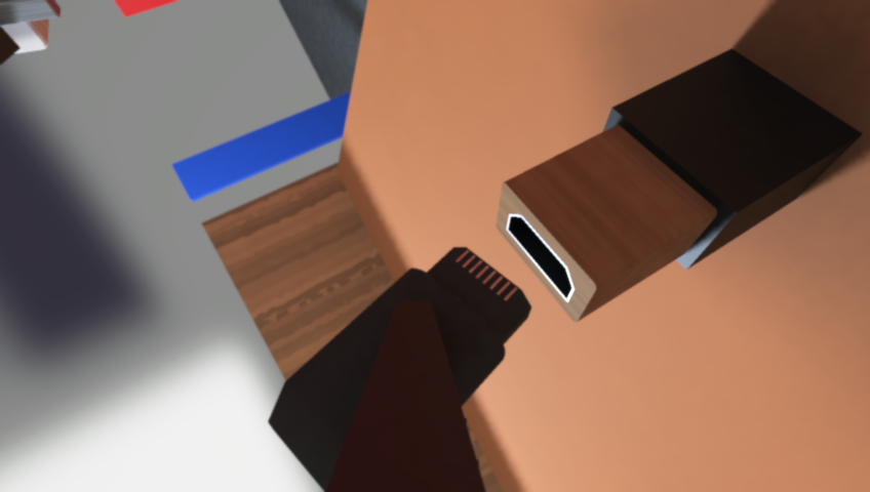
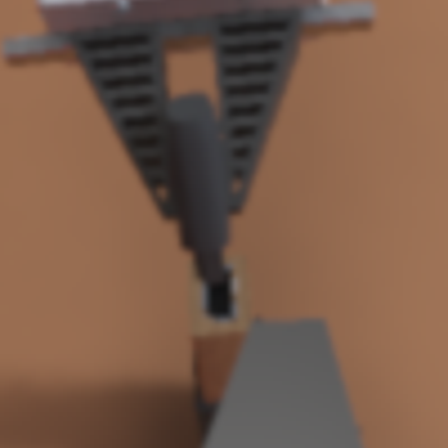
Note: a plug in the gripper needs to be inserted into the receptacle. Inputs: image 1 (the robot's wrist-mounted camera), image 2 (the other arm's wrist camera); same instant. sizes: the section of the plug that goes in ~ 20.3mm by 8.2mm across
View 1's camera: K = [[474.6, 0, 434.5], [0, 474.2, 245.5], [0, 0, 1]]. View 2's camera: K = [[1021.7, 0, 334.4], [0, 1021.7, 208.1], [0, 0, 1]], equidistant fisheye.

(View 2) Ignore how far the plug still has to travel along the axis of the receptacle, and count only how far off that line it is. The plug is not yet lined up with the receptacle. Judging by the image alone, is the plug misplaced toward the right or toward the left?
Toward the left
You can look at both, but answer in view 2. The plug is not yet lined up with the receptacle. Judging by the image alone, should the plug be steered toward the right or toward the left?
Toward the right
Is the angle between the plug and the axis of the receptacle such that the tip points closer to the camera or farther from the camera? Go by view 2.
Closer
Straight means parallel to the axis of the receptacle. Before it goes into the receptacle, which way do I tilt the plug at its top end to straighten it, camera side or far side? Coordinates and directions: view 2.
Camera side
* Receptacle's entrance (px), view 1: (539,252)
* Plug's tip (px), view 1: (491,277)
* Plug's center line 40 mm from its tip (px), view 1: (340,428)
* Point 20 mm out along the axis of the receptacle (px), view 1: (459,298)
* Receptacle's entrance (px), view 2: (218,293)
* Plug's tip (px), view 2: (210,264)
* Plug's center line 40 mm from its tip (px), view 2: (192,132)
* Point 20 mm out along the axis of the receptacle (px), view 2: (211,244)
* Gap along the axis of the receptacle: 12.3 mm
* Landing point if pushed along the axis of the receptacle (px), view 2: (214,294)
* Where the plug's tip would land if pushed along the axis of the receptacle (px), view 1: (540,249)
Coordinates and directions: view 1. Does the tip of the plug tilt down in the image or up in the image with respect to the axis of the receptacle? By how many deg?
Up, 14°
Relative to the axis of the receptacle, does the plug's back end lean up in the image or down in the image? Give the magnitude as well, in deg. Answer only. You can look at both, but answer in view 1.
Down, 14°
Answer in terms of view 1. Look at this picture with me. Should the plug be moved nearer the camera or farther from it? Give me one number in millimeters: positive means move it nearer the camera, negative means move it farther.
-1.0 mm
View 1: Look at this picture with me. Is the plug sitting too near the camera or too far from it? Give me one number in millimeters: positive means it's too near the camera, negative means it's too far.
+1.0 mm
